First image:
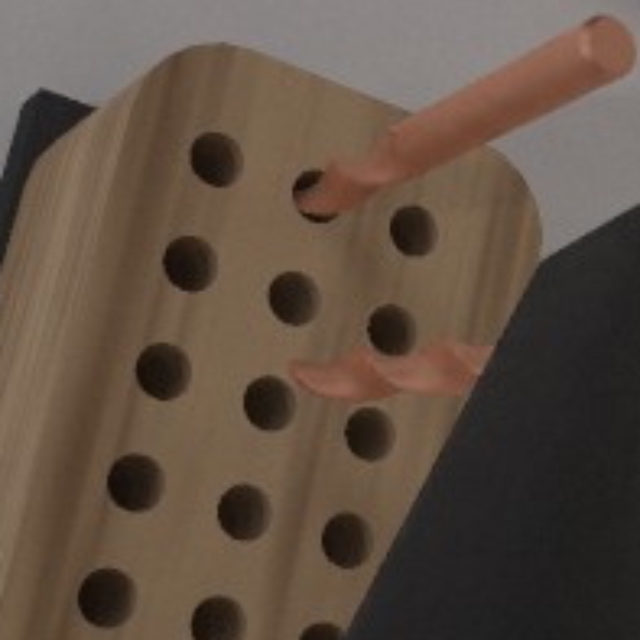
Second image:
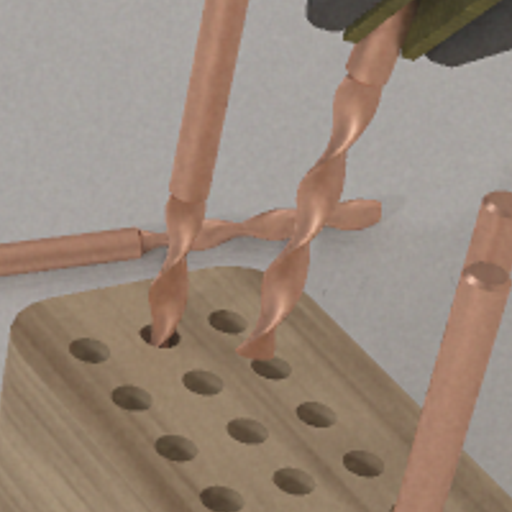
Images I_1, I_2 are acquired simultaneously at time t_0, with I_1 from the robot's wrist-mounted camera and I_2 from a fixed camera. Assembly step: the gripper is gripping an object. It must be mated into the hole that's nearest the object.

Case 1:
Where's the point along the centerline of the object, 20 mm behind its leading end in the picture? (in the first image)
[458, 364]
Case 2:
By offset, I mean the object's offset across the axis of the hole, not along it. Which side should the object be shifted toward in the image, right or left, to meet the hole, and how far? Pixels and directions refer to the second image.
Right, 1.1 mm
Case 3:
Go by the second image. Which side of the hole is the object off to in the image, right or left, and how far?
Left, 1.1 mm
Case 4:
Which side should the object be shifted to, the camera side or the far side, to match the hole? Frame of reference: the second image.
The far side, 0.6 mm.
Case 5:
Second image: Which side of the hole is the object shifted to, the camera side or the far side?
The camera side, 0.6 mm.
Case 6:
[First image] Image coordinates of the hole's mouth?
[270, 403]
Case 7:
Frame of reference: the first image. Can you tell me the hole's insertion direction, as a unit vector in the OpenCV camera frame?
[-0.55, 0.16, 0.82]
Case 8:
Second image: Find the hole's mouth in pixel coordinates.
[247, 431]
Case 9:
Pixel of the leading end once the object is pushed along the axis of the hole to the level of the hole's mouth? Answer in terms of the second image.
[236, 431]
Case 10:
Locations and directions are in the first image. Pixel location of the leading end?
[309, 378]
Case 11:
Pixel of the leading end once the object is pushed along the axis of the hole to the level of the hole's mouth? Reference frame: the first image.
[256, 396]
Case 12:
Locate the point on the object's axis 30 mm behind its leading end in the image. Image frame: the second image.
[354, 104]
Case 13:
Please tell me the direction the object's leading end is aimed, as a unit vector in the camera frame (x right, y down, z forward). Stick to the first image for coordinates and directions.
[-0.63, 0.06, 0.77]
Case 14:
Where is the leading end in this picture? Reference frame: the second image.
[254, 354]
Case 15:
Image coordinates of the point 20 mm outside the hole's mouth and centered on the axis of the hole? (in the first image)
[381, 366]
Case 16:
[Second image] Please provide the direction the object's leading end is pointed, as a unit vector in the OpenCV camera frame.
[-0.34, 0.73, 0.59]
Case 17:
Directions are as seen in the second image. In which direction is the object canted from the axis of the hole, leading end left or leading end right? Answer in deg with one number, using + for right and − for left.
-8
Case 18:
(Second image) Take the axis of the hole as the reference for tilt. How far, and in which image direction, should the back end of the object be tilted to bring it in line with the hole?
8° to the left
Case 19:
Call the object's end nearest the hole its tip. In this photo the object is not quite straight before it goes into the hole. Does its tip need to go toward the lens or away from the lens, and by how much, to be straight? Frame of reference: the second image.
Away from the lens, 2°
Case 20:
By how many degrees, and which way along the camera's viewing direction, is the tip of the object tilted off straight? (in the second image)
2° toward the camera
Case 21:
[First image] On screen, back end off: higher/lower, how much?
Lower, 7°
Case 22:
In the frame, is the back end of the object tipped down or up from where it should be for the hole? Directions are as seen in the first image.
down
